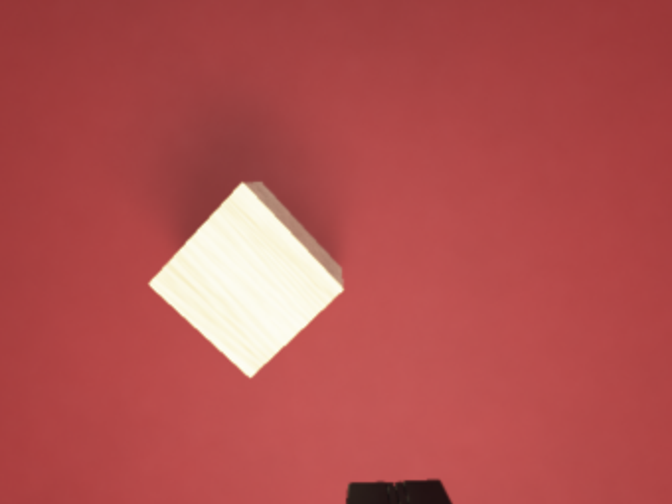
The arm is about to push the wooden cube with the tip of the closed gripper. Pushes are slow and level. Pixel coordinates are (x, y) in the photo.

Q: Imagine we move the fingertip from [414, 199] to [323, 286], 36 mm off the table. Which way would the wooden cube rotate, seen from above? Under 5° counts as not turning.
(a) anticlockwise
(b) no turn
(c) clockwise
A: c
